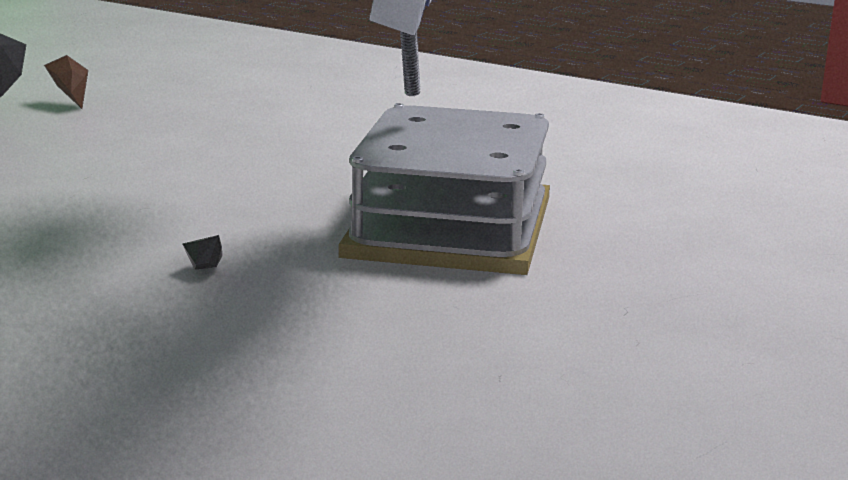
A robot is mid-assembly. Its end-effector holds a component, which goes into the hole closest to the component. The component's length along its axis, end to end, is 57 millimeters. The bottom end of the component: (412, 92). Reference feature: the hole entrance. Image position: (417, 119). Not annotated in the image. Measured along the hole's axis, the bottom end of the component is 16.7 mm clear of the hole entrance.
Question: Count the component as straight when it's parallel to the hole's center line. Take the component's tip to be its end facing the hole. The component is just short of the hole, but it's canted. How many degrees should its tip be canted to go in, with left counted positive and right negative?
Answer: +4.2°
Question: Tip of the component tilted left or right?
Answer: Right
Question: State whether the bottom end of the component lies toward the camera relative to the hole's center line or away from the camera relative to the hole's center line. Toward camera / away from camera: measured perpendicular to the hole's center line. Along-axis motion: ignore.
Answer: Toward
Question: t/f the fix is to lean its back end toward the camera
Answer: false
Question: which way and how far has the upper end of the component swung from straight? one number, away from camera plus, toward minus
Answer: -20.4°
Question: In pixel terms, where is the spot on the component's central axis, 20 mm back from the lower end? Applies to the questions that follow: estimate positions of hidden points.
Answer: (410, 57)
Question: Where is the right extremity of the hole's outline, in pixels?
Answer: (425, 119)
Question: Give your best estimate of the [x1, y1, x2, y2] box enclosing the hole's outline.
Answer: [408, 117, 425, 121]
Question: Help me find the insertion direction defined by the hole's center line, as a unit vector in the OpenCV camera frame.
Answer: [-0.03, 0.93, 0.36]
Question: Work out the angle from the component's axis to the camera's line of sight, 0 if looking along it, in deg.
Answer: 55.0
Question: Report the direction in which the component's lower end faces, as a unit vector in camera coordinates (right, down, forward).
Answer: [0.05, 0.75, 0.66]
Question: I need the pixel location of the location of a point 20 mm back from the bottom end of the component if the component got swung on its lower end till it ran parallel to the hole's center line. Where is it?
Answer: (413, 51)
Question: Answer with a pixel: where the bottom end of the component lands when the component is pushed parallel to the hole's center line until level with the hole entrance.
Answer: (411, 125)
